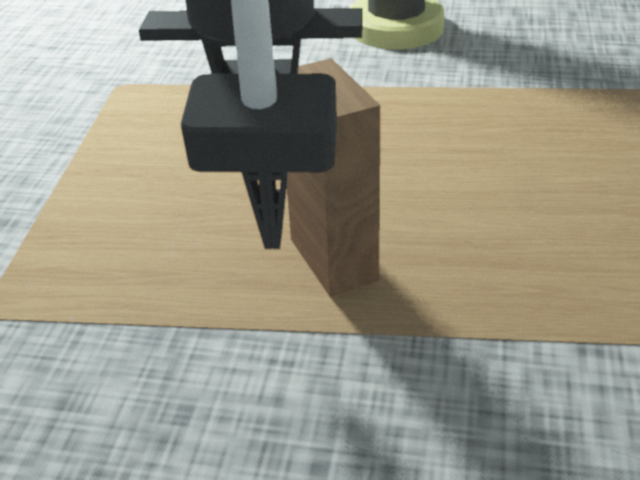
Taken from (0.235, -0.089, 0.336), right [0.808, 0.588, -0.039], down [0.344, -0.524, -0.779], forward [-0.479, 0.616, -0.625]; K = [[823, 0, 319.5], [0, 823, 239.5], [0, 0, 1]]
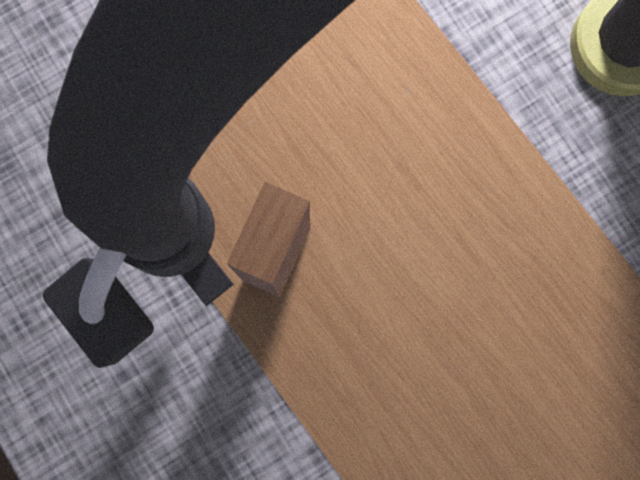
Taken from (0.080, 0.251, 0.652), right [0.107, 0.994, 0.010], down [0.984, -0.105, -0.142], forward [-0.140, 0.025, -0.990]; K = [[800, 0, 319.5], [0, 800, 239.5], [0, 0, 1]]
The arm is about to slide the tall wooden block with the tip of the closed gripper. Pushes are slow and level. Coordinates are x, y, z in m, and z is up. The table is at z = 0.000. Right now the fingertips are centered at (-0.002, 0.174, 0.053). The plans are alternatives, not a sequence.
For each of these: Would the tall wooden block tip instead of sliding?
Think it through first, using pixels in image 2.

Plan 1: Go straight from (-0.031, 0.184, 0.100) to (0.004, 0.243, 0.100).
Center of mass: (272, 244)
Path: (200, 206) to (289, 245)
The push is 0.100 m up, and the edge of the base is 0.017 m past the center of mass.
Tipping takes table friction over about 0.2, and most tables have more.
Answer: Yes

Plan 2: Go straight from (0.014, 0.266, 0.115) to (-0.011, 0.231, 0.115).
Center of mass: (272, 244)
Path: (323, 254) to (268, 223)
The push is 0.115 m up, and the edge of the base is 0.017 m past the center of mass.
Tipping takes table friction over about 0.1, and most tables have more.
Answer: Yes
